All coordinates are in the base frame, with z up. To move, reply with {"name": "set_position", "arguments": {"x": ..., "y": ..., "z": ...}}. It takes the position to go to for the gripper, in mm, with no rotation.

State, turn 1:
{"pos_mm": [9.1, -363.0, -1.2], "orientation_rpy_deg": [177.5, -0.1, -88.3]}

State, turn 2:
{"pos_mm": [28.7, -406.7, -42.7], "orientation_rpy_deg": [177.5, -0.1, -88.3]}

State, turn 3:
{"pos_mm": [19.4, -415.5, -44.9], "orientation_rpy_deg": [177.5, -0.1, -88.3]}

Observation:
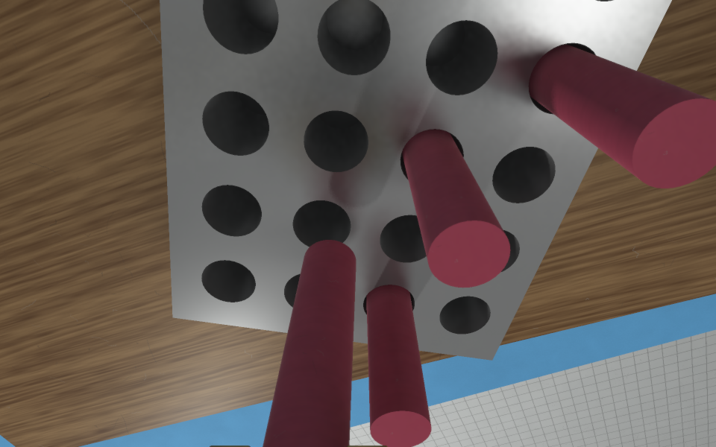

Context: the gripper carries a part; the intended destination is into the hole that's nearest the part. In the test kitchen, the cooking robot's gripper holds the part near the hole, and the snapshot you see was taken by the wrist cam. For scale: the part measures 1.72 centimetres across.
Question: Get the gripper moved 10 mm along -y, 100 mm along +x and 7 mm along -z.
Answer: {"name": "set_position", "arguments": {"x": 119.4, "y": -425.5, "z": -51.9}}
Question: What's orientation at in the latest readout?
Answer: [177.5, -0.1, -88.3]
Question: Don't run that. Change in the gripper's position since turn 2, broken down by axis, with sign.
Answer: [-9.3, -8.8, -2.2]
